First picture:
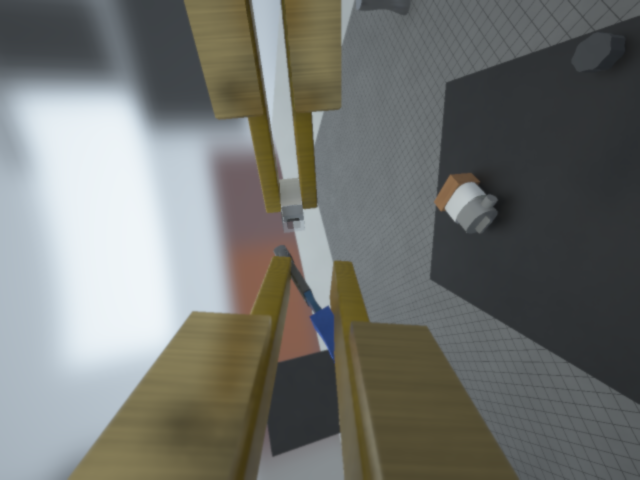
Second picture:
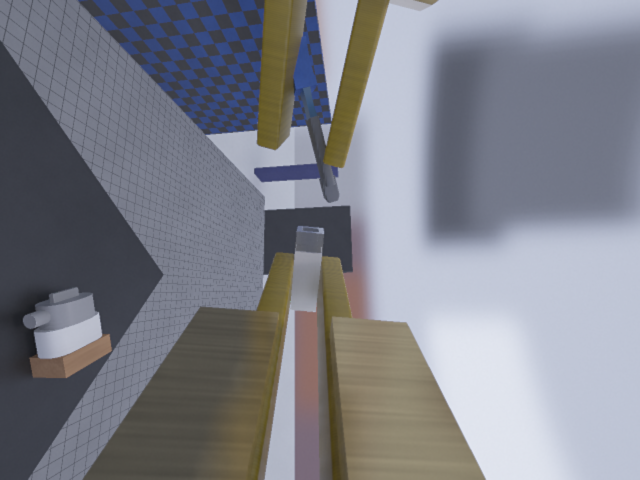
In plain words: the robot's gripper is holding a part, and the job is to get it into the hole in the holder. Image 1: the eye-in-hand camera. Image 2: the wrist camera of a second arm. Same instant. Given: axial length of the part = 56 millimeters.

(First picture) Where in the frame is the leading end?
x=279, y=249
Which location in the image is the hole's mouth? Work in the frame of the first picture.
x=293, y=223
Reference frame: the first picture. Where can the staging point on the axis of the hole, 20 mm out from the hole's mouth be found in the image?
x=296, y=253
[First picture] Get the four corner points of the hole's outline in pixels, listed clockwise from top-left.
x=286, y=219, x=299, y=217, x=300, y=227, x=287, y=229
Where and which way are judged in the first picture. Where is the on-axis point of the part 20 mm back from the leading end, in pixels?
x=297, y=278
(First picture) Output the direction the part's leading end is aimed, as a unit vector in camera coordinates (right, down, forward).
[-0.47, -0.58, 0.67]
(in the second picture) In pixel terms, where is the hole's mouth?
x=310, y=229
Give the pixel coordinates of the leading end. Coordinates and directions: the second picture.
x=332, y=201
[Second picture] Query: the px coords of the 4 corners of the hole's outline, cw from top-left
x=302, y=227, x=318, y=228, x=318, y=232, x=302, y=230
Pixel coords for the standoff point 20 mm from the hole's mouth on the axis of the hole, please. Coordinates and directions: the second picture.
x=315, y=177
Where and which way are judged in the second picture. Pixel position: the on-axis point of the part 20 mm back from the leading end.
x=319, y=150
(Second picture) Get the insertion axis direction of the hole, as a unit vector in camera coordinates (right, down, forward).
[-0.10, 0.96, 0.25]
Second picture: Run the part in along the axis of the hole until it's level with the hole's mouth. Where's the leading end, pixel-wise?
x=329, y=229
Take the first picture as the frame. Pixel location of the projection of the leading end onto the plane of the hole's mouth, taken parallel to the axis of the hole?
x=278, y=232
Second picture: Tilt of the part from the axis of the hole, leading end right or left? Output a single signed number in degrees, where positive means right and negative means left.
21
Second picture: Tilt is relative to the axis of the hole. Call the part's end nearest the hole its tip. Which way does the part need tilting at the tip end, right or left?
Left
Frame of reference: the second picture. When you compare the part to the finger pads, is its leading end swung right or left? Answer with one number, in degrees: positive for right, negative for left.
29
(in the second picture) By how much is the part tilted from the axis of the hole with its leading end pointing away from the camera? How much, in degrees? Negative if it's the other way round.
3
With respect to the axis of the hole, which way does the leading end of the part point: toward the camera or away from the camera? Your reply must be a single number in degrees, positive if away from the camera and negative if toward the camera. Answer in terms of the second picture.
3
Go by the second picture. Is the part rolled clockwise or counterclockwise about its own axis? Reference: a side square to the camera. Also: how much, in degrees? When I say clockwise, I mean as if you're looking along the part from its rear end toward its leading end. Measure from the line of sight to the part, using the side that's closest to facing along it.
Unclear from this view: probably between 11° clockwise and 22° counterclockwise. I'd look again from closer, or from another side.
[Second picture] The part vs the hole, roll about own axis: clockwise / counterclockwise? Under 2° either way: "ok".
Counterclockwise
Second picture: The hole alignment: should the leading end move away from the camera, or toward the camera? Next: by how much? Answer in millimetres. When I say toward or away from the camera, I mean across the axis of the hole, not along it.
Toward, 5.0 mm
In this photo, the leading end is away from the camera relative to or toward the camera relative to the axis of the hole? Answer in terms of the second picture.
Away
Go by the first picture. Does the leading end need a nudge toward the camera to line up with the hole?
Yes
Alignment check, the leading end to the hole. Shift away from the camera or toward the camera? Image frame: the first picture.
Toward
